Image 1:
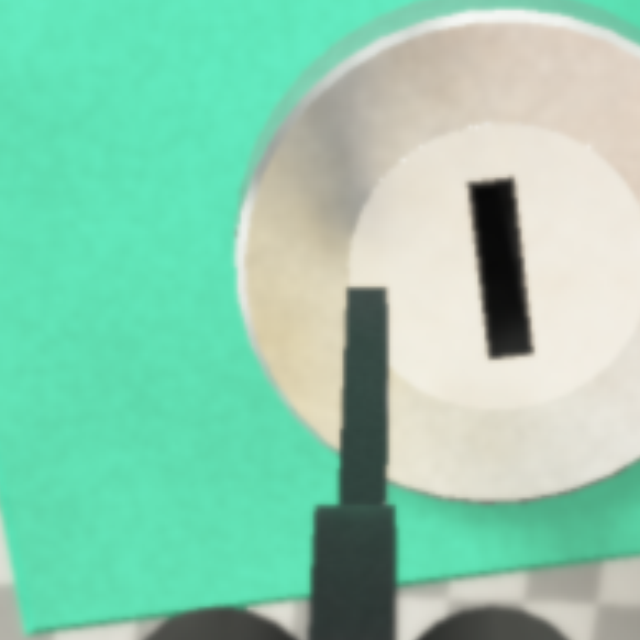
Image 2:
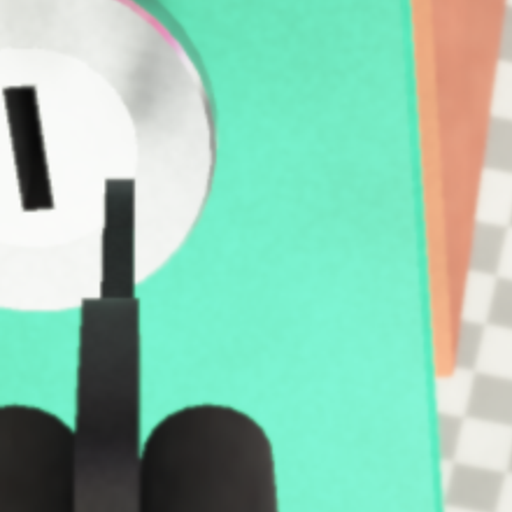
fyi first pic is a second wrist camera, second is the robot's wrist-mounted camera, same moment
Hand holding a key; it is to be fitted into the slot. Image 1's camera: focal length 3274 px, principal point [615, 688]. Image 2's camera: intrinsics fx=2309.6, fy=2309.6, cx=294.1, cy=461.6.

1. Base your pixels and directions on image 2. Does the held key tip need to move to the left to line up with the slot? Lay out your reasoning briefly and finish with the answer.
Leading end at [120, 196], slot at [29, 149]
Gap along the axis ≈ 8.5 mm
Pushed straight in, it lands at [127, 143]
Its miss has a component of 96.3 px to the right
Scale that way ≈ 14.64 px/mm
Offset = 96.3 / 14.64 = 6.6 mm
So: yes

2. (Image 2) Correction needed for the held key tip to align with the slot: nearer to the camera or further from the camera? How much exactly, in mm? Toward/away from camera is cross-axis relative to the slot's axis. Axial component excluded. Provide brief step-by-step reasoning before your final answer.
Image 2: leading end at [120, 196], slot at [29, 149]
Image 1: leading end at [368, 349], slot at [501, 269]
Let g be the gap along the axis, d the offset away from image 2's camera, and s the offset to the right in image 2
s ≈ 6.6 mm
In image 2 it looks 1.6 mm out along the axis: 0.42 g + 0.91 d - 0.04 s = 1.6
In image 1 it looks 2.4 mm out along the axis: 0.37 g - 0.86 d - 0.35 s = 2.4
Solving: g = 8.4 mm, d = -1.8 mm
So: 1.8 mm further

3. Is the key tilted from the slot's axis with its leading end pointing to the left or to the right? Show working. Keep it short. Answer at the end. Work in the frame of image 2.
Leading end at [120, 196]
30 mm back along its center line: [114, 418]
If it were straight, that would be at [87, 430]
The difference has a component of 24.5 px to the right
At about 18.42 px/mm, that's 24.5 / 18.42 = 1.3 mm
Its back end leans asin(1.3 / 30) = 2° that way, so its leading end points to the left
So: left

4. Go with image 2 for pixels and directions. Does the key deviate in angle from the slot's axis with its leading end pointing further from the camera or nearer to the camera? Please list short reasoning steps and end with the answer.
Leading end at [120, 196]
30 mm back along its center line: [114, 418]
If it were straight, that would be at [87, 430]
The difference has a component of 16.7 px nearer to the camera
At about 15.78 px/mm, that's 16.7 / 15.78 = 1.1 mm
Its back end leans asin(1.1 / 30) = 2° that way, so its leading end points further from the camera
So: further

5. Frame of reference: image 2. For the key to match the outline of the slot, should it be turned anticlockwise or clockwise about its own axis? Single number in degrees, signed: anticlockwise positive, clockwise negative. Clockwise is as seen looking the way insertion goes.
7

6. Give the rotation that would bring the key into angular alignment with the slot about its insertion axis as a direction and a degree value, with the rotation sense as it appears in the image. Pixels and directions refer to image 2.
anticlockwise 7 deg
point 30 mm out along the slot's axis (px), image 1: [556, 536]
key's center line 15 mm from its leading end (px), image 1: [365, 494]
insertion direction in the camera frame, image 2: [0.00, -0.52, 0.85]
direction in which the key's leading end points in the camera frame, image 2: [-0.05, -0.50, 0.86]
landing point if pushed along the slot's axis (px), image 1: [362, 282]

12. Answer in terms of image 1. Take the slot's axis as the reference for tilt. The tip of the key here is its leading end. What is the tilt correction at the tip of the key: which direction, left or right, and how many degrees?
Left, 3°

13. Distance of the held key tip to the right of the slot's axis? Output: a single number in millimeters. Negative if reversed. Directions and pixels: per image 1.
-6.8

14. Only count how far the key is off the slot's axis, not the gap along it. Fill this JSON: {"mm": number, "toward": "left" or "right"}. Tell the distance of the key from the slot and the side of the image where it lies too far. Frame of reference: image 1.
{"mm": 6.8, "toward": "left"}
